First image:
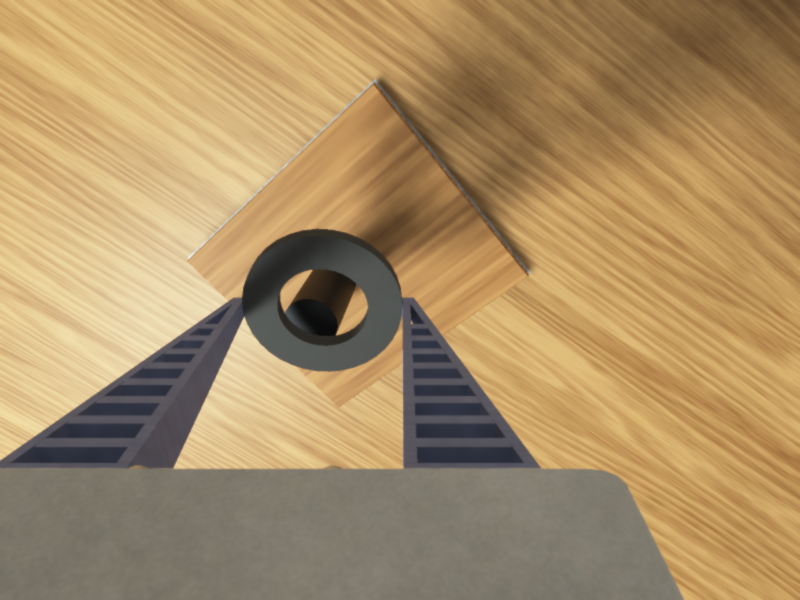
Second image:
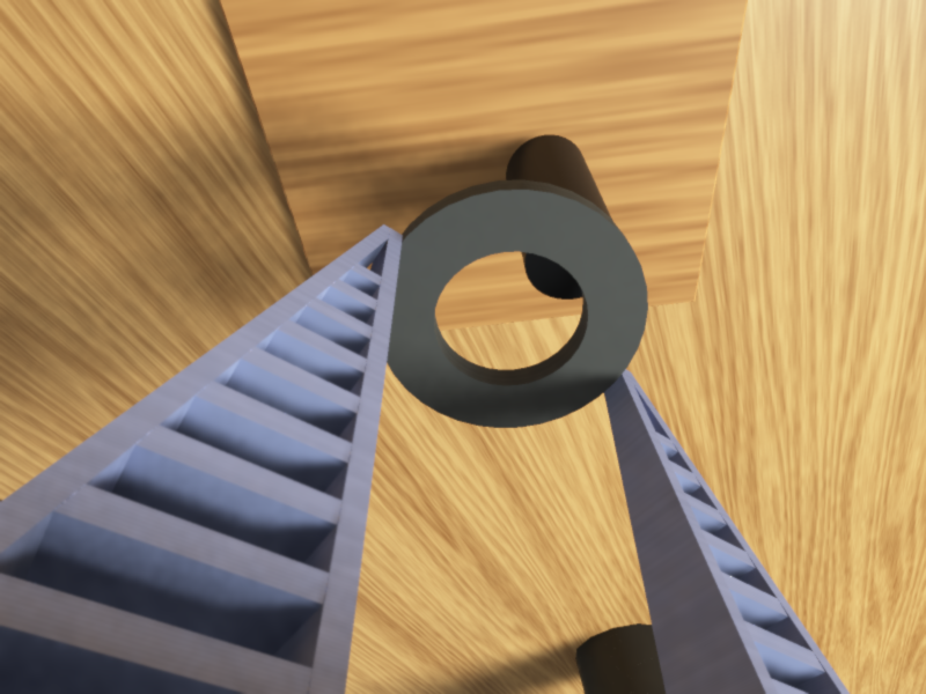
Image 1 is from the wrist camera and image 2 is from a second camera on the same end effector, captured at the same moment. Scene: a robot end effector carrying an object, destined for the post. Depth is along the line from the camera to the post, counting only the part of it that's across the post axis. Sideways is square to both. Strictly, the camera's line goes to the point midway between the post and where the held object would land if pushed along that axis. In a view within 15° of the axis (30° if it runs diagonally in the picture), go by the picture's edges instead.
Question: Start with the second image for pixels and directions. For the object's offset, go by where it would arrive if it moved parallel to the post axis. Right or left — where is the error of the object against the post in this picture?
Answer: Left

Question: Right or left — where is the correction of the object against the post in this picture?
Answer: Right

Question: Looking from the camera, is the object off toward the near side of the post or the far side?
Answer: Far side

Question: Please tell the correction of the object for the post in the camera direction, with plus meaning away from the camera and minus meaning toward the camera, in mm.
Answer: -3 mm

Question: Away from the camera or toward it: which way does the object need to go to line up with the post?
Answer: toward

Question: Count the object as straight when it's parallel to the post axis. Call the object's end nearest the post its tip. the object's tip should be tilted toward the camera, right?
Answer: yes

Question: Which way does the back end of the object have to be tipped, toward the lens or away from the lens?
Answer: Away from the lens

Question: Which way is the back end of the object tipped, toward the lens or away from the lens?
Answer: Toward the lens
